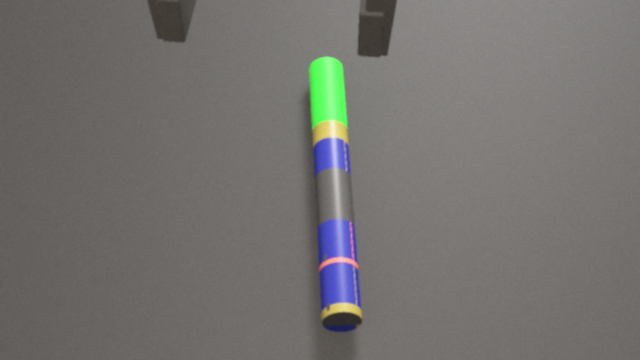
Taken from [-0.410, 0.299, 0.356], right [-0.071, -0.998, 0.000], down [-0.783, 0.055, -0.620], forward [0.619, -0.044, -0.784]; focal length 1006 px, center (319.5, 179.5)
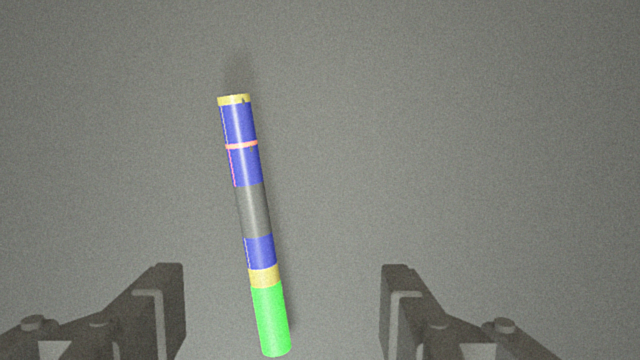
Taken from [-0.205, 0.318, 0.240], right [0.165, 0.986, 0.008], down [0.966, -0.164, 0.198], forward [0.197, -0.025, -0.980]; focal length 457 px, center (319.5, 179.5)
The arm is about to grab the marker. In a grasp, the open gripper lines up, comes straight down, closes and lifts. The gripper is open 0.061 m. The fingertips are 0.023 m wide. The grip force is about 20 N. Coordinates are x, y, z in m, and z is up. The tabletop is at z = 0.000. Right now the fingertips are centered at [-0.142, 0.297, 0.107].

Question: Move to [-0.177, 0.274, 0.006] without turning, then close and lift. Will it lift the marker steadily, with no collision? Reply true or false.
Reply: true

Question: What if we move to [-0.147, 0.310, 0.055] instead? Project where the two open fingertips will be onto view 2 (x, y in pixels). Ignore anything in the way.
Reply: [248, 227] and [393, 228]

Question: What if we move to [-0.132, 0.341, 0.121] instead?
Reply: [331, 330] and [544, 331]

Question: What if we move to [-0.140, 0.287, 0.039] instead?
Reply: [206, 239] and [338, 240]

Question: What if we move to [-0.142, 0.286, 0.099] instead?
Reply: [161, 294] and [345, 295]

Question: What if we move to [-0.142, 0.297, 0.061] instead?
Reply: [216, 249] and [364, 250]

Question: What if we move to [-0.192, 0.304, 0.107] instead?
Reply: [170, 140] and [379, 142]

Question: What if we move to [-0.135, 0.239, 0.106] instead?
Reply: [16, 347] and [206, 348]
